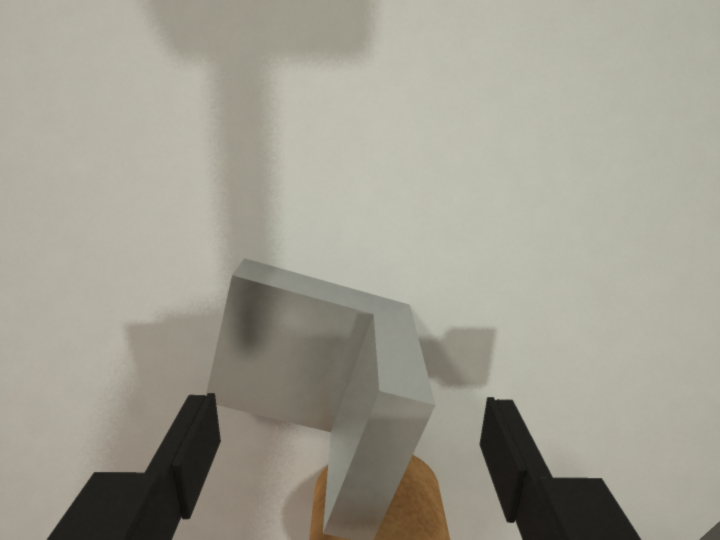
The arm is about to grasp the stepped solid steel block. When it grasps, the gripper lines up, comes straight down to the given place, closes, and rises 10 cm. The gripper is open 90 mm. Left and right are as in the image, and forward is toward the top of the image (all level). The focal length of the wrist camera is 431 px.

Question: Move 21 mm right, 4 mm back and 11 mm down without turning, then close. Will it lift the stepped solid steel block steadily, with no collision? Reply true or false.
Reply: true

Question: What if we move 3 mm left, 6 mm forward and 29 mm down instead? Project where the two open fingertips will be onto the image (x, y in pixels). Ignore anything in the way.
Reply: (230, 354) and (457, 358)

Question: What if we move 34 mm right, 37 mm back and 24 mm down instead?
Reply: (326, 448) and (538, 451)
